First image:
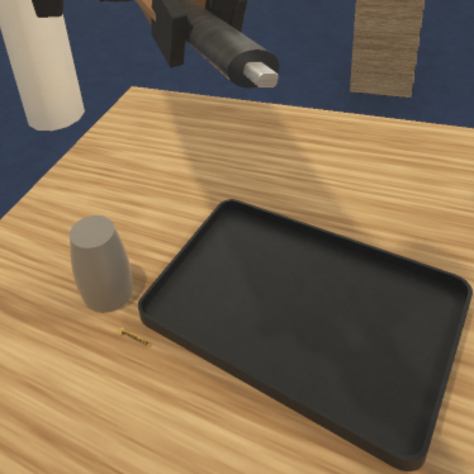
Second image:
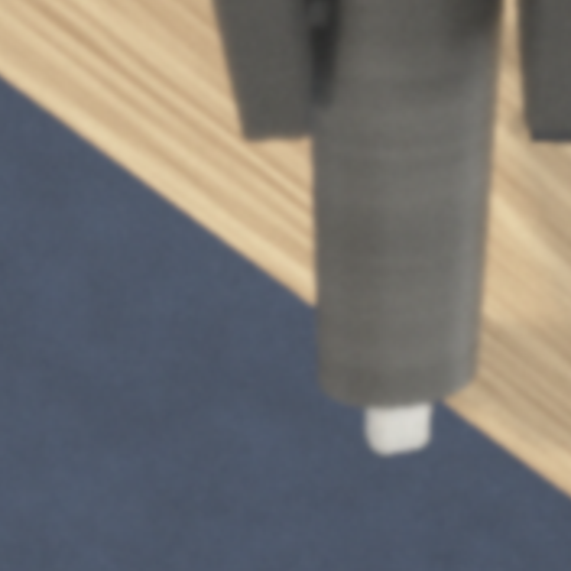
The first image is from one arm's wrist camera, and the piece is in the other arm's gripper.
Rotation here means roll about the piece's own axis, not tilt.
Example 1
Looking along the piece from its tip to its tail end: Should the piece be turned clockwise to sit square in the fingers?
No

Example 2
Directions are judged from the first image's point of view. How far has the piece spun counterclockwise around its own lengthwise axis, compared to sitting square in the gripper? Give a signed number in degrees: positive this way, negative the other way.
-16

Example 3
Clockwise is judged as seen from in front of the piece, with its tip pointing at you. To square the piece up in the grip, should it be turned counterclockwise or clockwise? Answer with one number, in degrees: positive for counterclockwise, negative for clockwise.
16

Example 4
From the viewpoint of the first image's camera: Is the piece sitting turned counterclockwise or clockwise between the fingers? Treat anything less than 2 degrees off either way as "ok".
Clockwise
